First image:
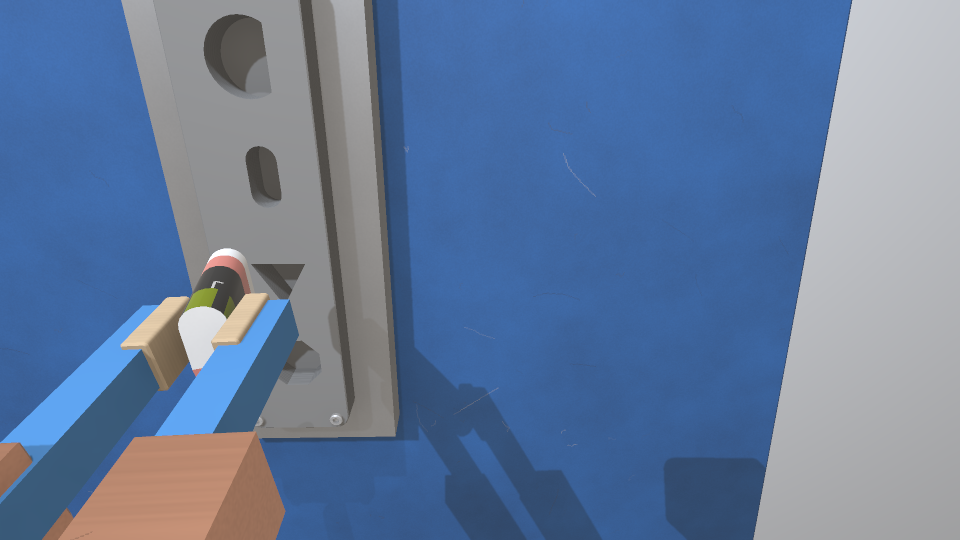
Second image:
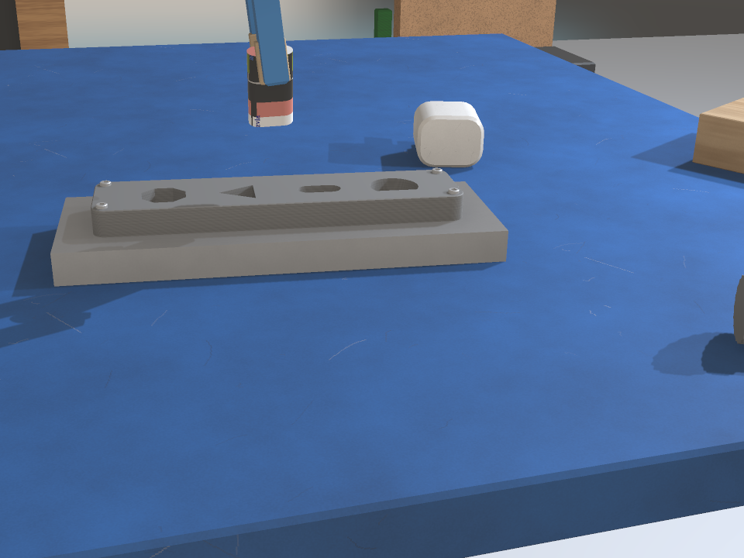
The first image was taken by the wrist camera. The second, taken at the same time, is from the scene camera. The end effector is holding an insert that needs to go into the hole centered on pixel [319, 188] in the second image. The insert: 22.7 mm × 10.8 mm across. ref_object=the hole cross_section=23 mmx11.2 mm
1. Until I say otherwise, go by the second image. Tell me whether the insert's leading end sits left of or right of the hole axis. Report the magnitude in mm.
left, 25 mm

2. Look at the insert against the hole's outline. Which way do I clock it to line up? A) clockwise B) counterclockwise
A

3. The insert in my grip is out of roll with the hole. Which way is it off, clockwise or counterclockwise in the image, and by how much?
Counterclockwise, by 3°.

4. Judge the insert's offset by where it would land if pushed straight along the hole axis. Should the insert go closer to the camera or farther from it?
Farther

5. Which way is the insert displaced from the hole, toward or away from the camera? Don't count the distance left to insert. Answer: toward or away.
toward

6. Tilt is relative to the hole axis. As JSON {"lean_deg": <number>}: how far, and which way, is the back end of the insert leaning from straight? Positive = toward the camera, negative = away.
{"lean_deg": 16}

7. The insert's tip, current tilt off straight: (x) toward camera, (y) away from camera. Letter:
y
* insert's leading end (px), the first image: (233, 281)
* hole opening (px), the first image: (263, 177)
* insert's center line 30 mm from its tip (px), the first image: (216, 328)
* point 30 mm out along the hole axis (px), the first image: (227, 198)
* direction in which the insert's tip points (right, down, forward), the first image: [-0.30, -0.39, 0.87]
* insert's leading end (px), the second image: (270, 120)
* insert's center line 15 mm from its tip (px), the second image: (270, 94)
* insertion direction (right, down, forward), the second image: [-0.02, 0.92, 0.40]
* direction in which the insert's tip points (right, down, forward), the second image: [-0.05, 0.78, 0.63]
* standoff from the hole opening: 38 mm
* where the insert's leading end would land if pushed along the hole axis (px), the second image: (272, 190)
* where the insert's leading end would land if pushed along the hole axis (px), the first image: (275, 241)

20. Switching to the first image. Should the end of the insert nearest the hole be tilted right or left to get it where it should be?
right

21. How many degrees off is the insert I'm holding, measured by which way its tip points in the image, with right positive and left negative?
-16°

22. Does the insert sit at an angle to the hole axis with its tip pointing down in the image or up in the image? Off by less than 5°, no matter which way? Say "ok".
ok

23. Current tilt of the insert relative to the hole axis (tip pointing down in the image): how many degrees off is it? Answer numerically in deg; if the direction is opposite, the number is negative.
-1
